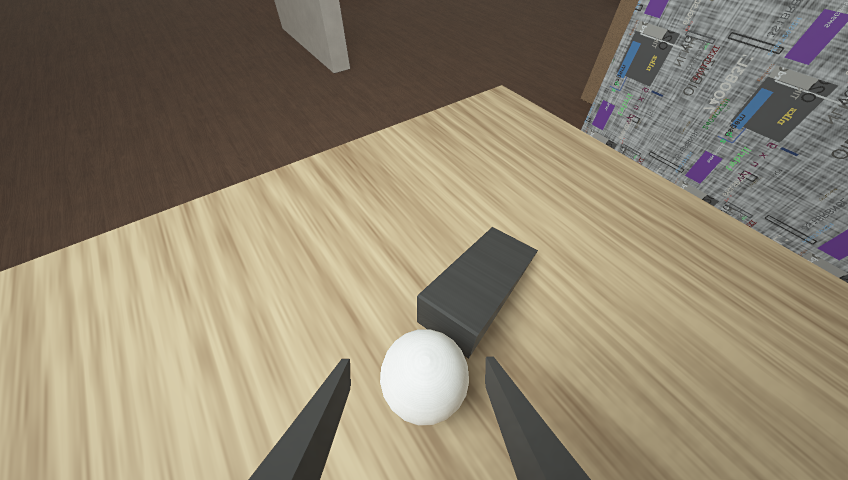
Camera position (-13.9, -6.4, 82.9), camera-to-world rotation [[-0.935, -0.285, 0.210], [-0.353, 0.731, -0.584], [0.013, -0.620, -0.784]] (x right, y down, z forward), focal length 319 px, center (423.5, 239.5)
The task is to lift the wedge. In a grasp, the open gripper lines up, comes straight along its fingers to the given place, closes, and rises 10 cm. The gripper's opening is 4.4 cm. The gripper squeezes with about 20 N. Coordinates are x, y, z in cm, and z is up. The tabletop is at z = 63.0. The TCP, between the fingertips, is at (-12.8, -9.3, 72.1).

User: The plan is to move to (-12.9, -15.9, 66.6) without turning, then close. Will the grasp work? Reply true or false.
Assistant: false

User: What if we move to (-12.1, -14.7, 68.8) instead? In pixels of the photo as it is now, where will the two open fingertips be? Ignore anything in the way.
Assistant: (402, 283) and (488, 282)

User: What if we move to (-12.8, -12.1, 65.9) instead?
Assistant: (395, 356) and (478, 355)

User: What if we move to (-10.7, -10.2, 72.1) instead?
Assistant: (311, 326) and (434, 325)

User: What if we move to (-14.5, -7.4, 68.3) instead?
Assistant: (383, 469) and (500, 466)

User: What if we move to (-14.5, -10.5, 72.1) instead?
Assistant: (413, 356) and (542, 354)

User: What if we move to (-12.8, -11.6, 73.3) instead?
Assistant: (378, 295) and (507, 294)

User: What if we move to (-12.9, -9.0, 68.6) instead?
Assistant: (364, 407) and (472, 405)
